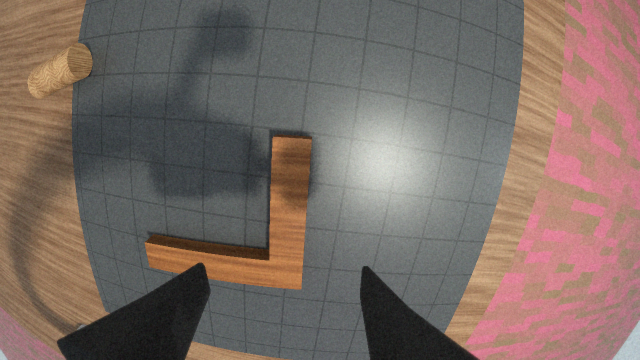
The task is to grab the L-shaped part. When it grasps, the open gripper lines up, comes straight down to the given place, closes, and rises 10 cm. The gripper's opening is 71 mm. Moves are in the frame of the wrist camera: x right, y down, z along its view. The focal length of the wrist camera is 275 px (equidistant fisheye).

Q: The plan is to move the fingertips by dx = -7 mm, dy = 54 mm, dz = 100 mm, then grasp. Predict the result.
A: The fingers miss it, and close on air.

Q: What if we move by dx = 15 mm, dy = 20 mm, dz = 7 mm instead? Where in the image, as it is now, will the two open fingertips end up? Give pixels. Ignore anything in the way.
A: (244, 311) and (386, 311)

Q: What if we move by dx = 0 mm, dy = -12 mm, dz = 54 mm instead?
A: (238, 232) and (349, 233)
